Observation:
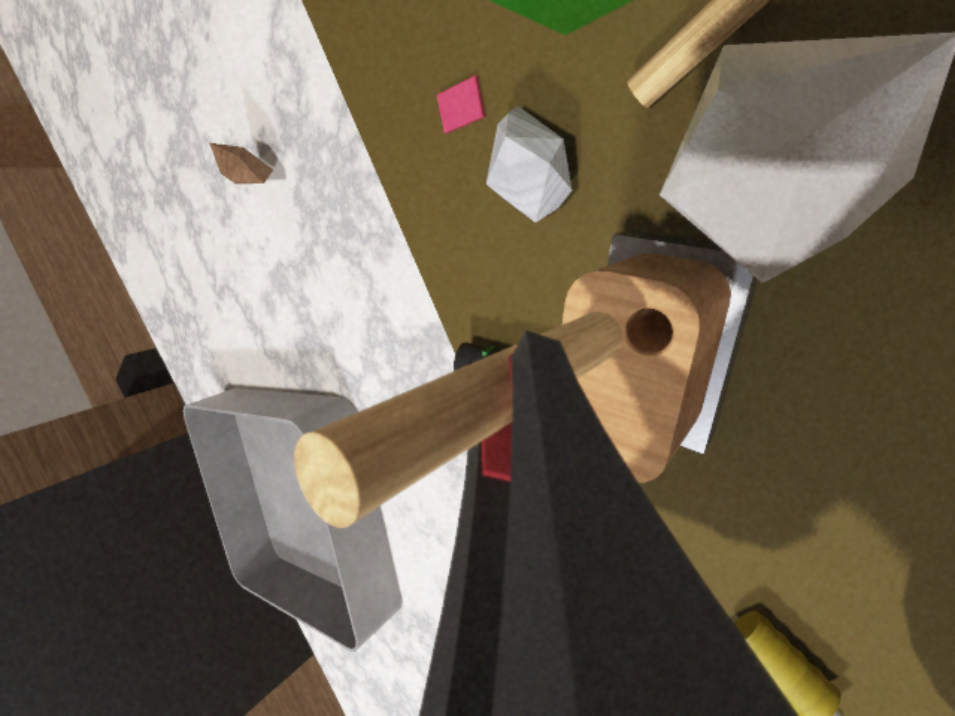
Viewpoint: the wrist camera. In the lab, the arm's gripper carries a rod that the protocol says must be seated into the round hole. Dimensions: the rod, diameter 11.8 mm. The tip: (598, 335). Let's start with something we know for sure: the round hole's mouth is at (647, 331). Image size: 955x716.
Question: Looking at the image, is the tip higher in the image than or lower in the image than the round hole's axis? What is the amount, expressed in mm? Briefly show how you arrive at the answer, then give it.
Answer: Tip at (598, 335), round hole at (647, 331)
Gap along the axis ≈ 25.5 mm
Pushed straight in, it lands at (635, 313)
Its miss has a component of 15.9 px toward the top of the picture
Scale that way ≈ 3.46 px/mm
Offset = 15.9 / 3.46 = 4.6 mm
So: 4.6 mm higher
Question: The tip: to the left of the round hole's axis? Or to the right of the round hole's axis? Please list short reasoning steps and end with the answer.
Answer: Tip at (598, 335), round hole at (647, 331)
Gap along the axis ≈ 25.5 mm
Pushed straight in, it lands at (635, 313)
Its miss has a component of 14.4 px left
Scale that way ≈ 3.62 px/mm
Offset = 14.4 / 3.62 = 4.0 mm
So: Left
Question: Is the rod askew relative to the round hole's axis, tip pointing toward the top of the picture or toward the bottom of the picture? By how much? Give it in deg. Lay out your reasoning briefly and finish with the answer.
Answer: Tip at (598, 335)
50 mm back along its center line: (476, 400)
If it were straight, that would be at (476, 411)
The difference has a component of 10.7 px toward the top of the picture
At about 5.5 px/mm, that's 10.7 / 5.5 = 1.9 mm
Its rear end leans asin(1.9 / 50) = 2° that way, so its tip points toward the bottom of the picture
So: 2° down
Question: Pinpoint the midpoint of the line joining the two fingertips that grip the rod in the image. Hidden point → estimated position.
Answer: (510, 385)
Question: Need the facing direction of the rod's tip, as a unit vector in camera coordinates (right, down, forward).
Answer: [0.60, -0.23, 0.77]
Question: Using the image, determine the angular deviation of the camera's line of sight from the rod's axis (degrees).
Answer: 26
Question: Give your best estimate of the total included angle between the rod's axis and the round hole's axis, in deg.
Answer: 2
